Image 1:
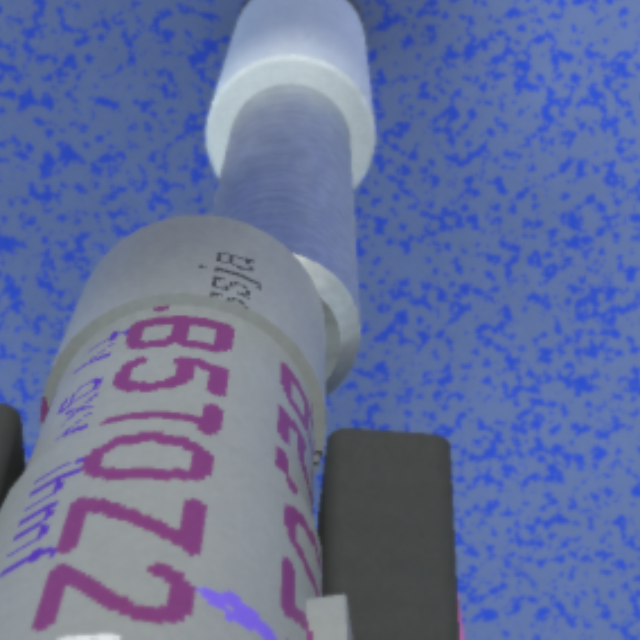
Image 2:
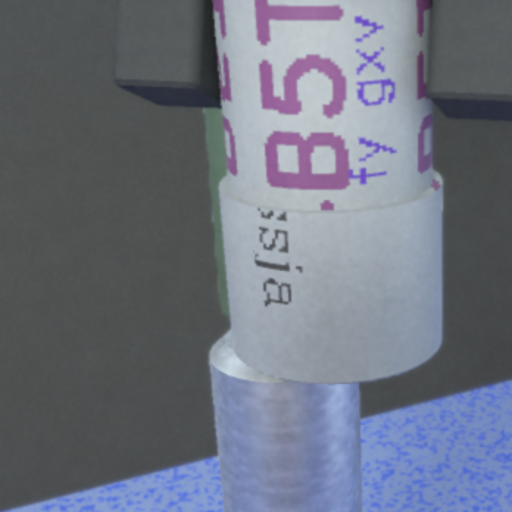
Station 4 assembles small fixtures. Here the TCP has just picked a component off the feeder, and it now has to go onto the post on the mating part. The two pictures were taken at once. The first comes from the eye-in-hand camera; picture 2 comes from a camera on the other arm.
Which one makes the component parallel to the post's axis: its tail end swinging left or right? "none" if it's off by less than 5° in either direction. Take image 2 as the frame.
none
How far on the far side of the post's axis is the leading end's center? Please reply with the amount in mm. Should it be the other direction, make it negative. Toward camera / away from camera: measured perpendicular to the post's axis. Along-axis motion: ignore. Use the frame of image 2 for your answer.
-2.8
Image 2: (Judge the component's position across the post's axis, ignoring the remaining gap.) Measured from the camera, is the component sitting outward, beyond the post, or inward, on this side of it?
Inward
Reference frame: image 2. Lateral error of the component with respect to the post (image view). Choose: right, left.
Right
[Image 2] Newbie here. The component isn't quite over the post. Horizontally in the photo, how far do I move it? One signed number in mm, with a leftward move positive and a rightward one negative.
+6.2 mm
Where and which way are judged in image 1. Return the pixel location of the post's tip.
[271, 342]
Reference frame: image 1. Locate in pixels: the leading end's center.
[201, 329]
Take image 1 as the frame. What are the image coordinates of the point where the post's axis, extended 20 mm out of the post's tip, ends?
[262, 448]
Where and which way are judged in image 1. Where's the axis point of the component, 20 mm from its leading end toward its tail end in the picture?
[181, 434]
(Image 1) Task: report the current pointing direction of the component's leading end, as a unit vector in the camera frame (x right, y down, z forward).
[-0.03, -0.27, 0.96]
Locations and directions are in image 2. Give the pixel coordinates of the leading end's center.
[338, 340]
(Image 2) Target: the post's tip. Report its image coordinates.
[283, 335]
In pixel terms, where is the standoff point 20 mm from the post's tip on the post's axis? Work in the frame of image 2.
[273, 163]
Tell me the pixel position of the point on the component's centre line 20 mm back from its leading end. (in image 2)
[330, 166]
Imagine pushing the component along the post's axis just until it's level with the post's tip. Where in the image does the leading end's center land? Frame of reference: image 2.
[338, 342]
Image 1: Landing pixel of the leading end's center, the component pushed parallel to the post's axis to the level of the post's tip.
[202, 328]
